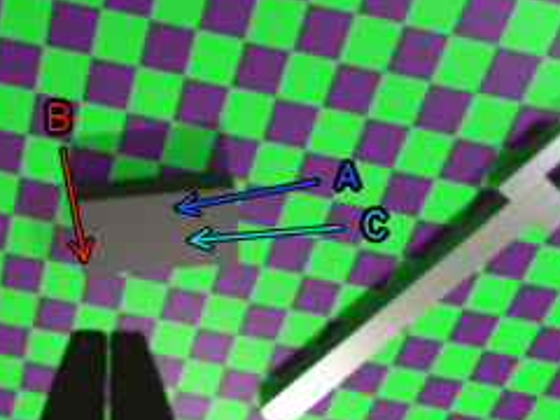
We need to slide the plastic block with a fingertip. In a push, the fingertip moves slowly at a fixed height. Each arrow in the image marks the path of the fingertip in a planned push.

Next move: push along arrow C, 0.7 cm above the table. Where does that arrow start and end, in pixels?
From (341, 227) to (191, 240)

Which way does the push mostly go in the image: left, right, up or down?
left

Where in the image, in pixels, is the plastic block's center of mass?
(155, 223)

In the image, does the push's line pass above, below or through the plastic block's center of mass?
Below it

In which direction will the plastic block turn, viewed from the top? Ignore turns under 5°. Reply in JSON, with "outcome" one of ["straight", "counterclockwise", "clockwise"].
{"outcome": "clockwise"}
